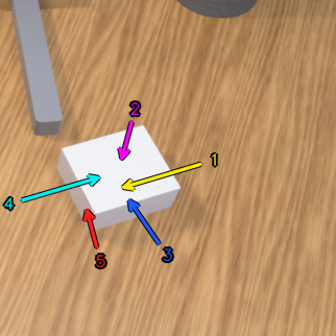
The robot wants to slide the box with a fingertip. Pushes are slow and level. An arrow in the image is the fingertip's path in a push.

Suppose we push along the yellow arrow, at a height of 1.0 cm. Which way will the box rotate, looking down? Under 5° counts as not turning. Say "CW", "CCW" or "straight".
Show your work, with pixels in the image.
The push goes from [200, 164] to [123, 187].
In the image, it goes mostly left.
The center of mass is at [116, 177].
The push's line passes below the center of mass.
Pushing left, below the center of mass, turns it clockwise.
Answer: CW
